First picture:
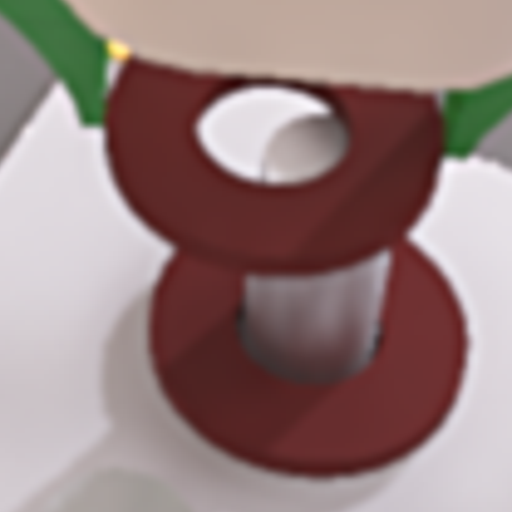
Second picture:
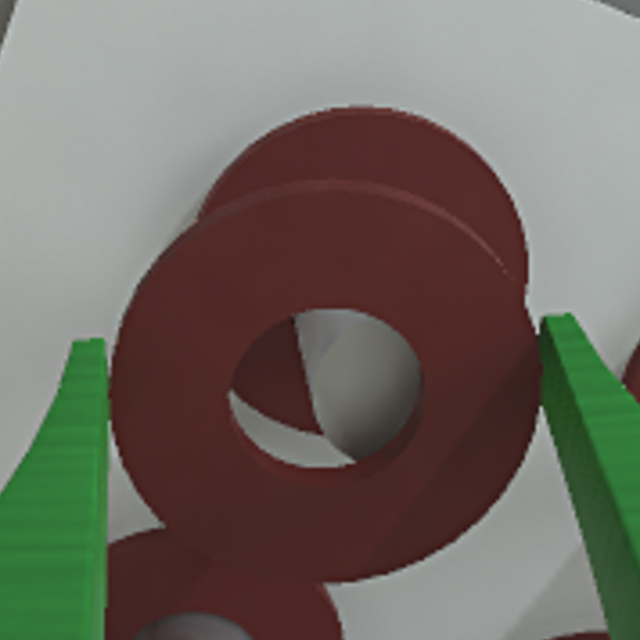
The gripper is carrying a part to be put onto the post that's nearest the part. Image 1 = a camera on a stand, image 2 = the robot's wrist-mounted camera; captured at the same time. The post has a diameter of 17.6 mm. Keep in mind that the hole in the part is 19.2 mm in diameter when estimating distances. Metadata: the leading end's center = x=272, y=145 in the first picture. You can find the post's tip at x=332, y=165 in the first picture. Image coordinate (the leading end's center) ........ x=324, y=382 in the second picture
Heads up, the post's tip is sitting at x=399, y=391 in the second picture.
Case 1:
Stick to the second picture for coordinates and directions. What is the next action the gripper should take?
Move the part 6.9 mm to the right and 3.7 mm further from the camera. Then guide it straight on.
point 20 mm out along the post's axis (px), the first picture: x=349, y=55
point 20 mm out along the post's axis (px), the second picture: x=432, y=485
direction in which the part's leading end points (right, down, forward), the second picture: [0.01, -0.24, 0.97]
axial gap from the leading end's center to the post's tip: 0.7 mm
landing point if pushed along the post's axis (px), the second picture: x=323, y=380
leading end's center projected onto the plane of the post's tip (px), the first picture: x=272, y=149

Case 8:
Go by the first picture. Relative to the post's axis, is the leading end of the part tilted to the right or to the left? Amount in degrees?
right, 1.4°

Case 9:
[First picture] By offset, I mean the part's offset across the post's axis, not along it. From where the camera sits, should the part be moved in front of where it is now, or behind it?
in front

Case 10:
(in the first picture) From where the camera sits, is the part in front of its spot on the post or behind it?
behind
